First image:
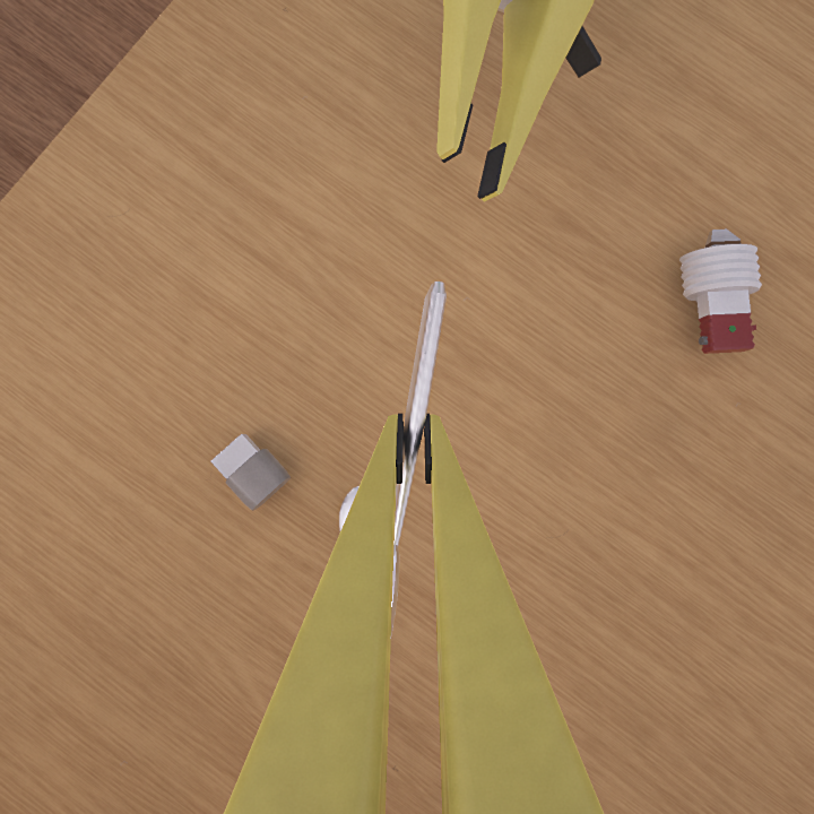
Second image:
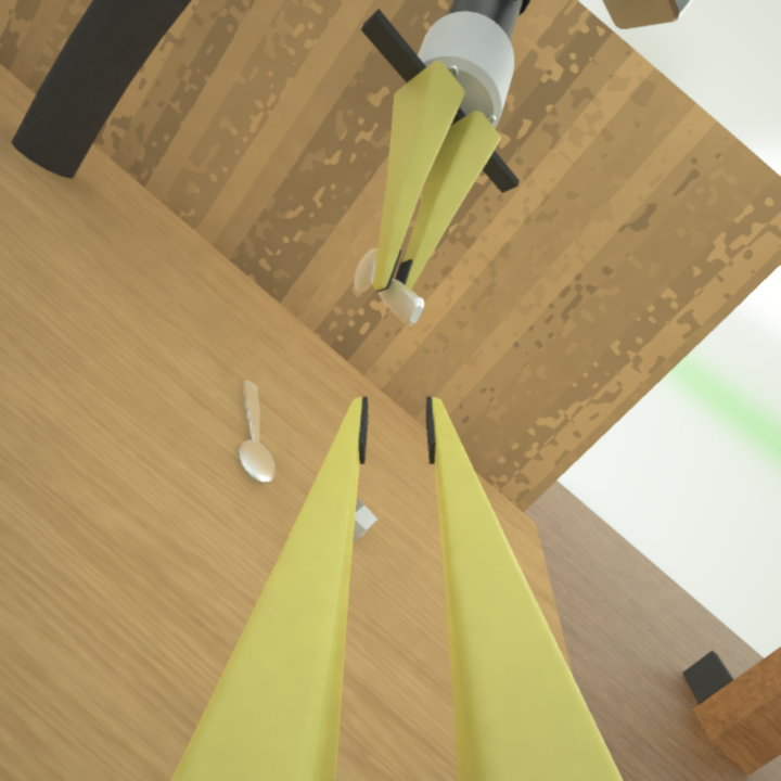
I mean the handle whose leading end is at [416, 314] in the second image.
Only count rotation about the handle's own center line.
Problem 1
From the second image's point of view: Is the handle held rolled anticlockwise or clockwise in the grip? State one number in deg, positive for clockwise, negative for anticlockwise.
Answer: -10
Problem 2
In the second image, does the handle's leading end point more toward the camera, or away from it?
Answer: toward
